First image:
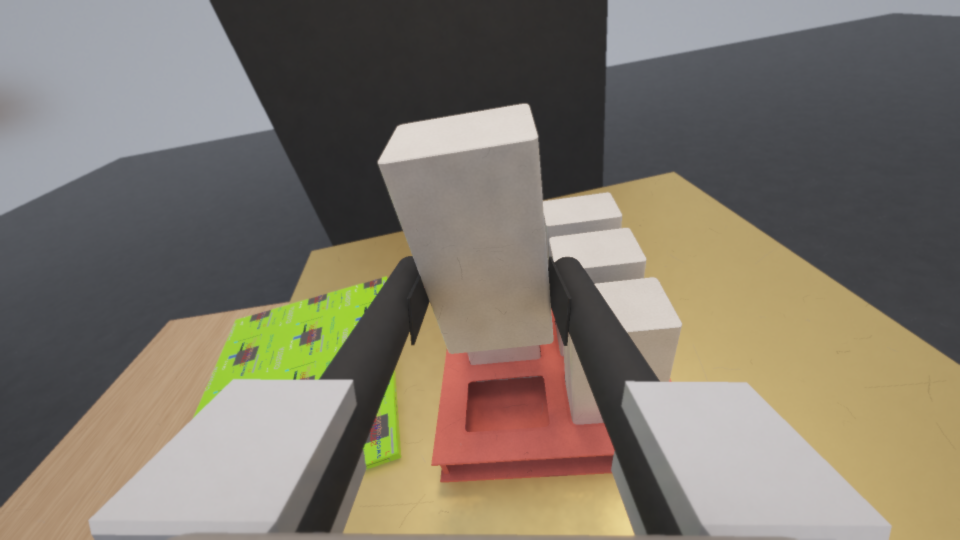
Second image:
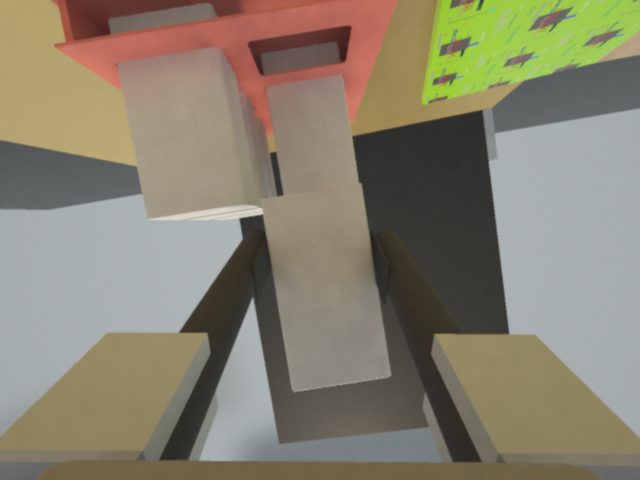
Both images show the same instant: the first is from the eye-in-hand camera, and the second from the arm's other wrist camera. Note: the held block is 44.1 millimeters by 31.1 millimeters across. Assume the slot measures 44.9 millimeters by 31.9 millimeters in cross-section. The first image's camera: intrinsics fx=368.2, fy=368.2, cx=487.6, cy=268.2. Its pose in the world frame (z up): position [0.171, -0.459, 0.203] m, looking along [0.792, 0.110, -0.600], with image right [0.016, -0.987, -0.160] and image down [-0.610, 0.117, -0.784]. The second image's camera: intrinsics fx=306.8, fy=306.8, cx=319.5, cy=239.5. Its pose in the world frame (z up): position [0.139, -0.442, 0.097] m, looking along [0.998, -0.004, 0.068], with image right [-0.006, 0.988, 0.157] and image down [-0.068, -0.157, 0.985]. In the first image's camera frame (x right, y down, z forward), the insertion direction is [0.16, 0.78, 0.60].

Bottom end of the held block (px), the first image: [499, 321]
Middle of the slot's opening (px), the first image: [505, 401]
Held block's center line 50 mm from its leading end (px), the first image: [479, 227]
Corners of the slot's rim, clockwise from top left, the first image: [467, 380], [543, 373], [550, 425], [464, 431]
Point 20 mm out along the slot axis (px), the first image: [500, 379]
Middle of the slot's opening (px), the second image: [301, 55]
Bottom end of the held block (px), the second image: [311, 195]
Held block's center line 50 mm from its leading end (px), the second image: [328, 298]
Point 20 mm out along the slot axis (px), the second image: [308, 98]
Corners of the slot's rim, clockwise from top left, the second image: [246, 43], [352, 26], [346, 64], [260, 78]
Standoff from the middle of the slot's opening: 65 mm
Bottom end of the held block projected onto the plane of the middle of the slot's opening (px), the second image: [289, 54]
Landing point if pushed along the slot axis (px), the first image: [516, 404]
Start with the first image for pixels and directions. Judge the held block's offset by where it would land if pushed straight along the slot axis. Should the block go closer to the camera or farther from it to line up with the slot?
Farther
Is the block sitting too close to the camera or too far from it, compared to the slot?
Too close
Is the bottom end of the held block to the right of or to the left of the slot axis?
Right
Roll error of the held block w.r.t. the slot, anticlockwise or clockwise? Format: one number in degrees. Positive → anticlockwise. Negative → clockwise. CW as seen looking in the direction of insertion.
1
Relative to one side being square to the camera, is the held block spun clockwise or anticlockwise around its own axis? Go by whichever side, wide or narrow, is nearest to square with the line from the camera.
Clockwise
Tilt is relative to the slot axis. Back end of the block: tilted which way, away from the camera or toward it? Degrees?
Toward the camera, 2°
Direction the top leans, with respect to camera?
Toward the camera.
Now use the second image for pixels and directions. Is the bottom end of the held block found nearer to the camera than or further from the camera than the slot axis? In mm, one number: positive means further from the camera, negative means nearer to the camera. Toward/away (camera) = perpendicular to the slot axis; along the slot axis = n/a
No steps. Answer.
-2
